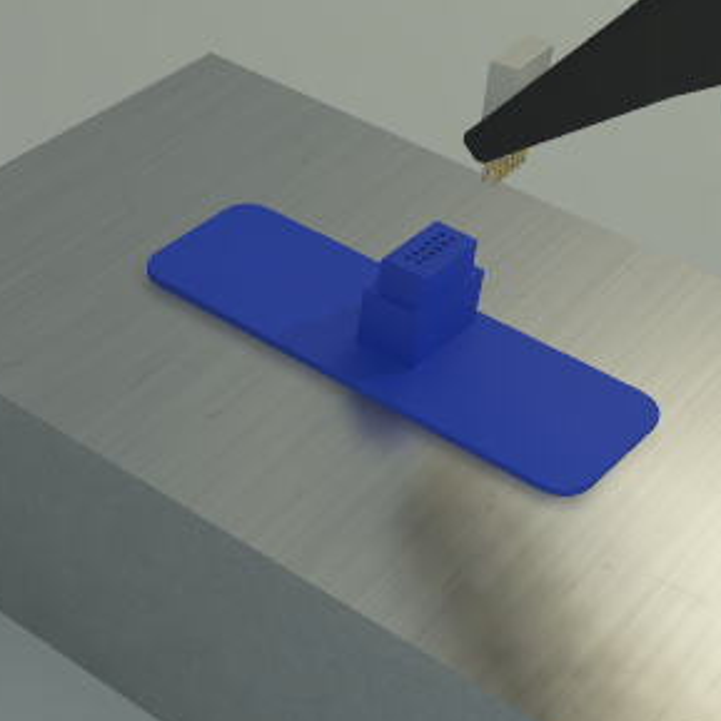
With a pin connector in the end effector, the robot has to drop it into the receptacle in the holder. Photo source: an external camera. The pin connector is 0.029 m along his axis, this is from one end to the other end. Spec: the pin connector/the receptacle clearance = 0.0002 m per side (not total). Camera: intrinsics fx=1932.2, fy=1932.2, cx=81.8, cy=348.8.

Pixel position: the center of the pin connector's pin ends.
[503, 172]
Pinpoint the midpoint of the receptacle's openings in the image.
[430, 248]
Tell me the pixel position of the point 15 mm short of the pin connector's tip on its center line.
[513, 110]
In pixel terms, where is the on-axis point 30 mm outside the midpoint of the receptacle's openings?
[451, 128]
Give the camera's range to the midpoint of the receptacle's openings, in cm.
42.6 cm
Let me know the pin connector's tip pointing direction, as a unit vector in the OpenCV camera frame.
[-0.01, 0.81, 0.58]
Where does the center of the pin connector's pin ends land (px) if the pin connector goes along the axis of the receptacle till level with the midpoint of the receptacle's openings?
[491, 232]
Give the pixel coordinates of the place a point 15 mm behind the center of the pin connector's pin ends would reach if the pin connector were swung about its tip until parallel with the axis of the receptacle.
[515, 111]
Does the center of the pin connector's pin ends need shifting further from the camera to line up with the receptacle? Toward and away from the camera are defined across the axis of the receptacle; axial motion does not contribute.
no
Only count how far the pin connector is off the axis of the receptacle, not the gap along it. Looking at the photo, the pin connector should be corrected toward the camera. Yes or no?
Yes
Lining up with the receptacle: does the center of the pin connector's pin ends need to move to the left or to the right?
left
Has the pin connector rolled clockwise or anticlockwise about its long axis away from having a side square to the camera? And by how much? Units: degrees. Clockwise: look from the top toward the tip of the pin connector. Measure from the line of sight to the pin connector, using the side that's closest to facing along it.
25 deg clockwise
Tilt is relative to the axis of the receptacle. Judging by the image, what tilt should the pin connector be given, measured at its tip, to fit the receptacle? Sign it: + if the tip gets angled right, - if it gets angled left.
-2°
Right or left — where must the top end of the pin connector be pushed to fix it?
It must be pushed to the right.
